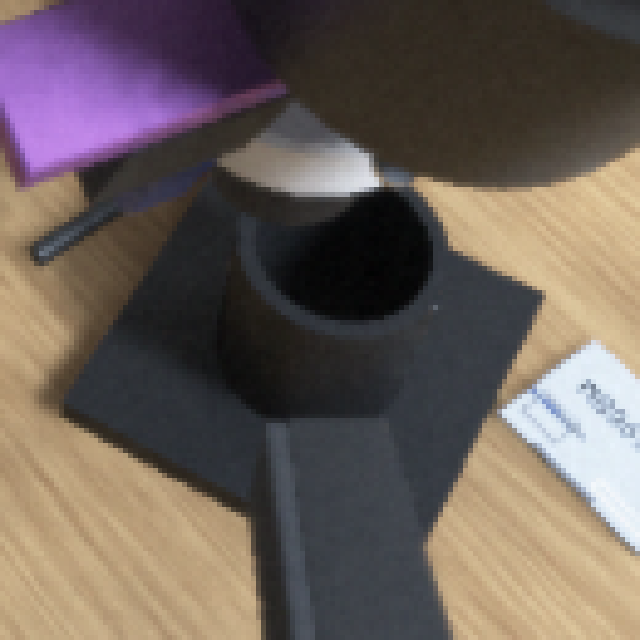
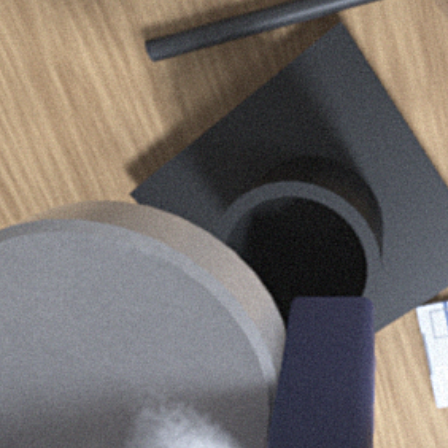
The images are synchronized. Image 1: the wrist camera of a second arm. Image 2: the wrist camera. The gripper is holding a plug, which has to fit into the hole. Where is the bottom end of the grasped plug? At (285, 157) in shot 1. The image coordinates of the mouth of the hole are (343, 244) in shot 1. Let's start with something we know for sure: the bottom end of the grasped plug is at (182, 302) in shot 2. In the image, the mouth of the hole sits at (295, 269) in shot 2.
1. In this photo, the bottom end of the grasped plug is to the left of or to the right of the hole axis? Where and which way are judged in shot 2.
left

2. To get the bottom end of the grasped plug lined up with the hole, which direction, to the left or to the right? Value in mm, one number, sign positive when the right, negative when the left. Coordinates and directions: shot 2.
+13.1
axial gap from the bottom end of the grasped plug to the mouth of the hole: 26.4 mm

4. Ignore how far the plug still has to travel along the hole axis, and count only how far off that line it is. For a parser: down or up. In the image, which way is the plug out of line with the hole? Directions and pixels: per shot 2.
up
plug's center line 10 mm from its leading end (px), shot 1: (295, 114)

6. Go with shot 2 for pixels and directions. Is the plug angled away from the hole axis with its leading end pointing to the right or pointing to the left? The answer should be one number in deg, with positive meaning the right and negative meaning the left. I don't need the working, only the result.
0
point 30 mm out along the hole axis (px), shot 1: (381, 130)
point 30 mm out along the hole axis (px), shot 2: (266, 333)
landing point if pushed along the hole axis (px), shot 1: (260, 256)
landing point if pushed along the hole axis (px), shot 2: (226, 252)
